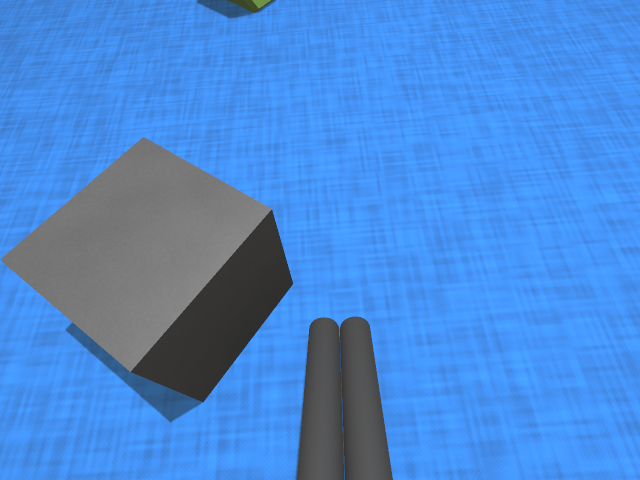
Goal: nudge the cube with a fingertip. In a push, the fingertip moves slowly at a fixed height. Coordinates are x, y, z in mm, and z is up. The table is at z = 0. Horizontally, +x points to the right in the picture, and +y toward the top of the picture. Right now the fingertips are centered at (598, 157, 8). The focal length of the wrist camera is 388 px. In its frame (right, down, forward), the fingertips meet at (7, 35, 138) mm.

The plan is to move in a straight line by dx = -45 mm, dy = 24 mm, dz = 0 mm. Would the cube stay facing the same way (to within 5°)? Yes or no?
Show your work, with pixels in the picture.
The push goes from (339, 337) to (224, 279).
In the picture, it goes mostly left.
The center of mass is at (174, 274). Projected to the push's height, it's at (193, 295).
The push's line passes above the center of mass.
Pushing left, above the center of mass, turns it counterclockwise.
Answer: No

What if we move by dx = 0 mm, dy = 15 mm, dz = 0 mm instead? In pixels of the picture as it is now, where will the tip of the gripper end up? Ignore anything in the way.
(339, 297)

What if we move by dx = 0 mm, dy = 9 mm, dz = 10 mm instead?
(338, 304)
